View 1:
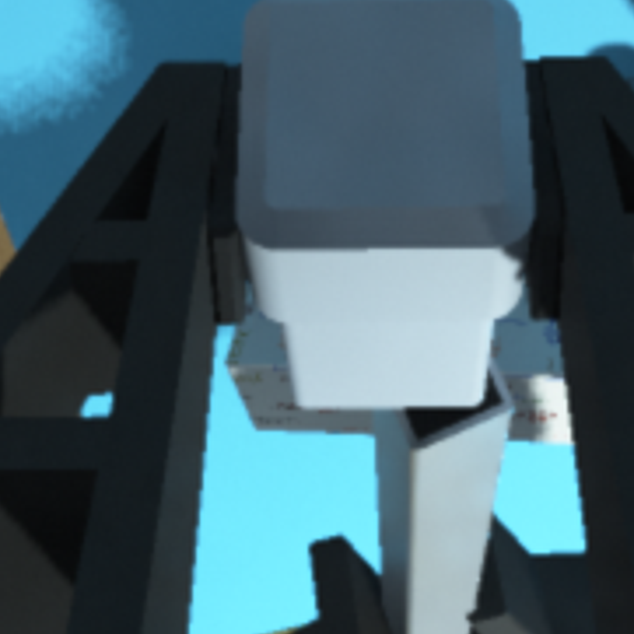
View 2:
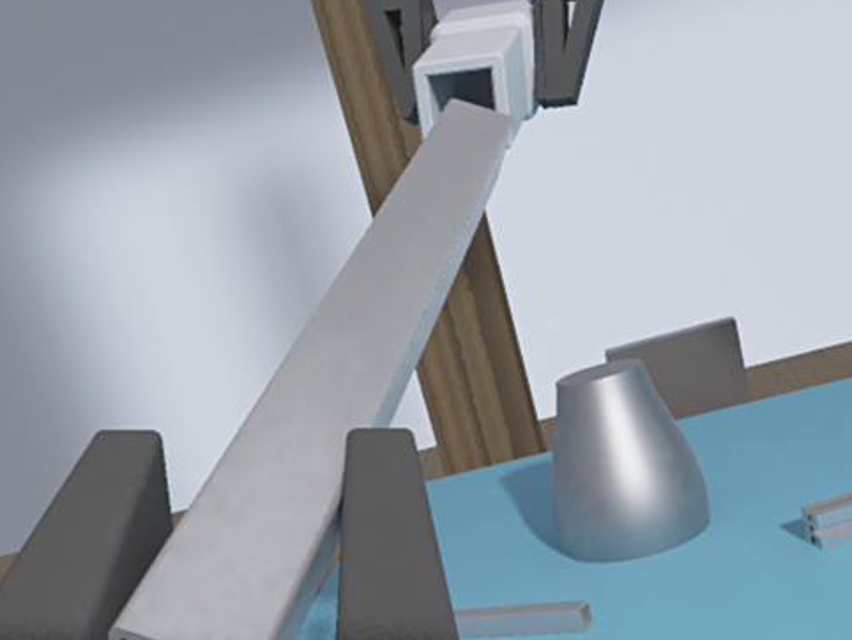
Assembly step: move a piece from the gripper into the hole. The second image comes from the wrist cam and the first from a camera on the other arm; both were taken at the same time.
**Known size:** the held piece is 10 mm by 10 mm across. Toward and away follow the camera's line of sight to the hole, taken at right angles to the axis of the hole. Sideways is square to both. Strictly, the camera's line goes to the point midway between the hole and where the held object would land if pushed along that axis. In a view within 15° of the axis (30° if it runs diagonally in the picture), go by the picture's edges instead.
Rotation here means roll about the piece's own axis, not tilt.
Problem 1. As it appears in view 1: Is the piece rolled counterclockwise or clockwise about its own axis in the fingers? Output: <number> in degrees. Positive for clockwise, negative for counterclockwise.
-13
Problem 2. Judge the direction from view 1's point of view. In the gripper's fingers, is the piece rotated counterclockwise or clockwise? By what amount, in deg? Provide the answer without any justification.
counterclockwise, 13°
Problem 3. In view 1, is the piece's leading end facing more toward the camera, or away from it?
toward
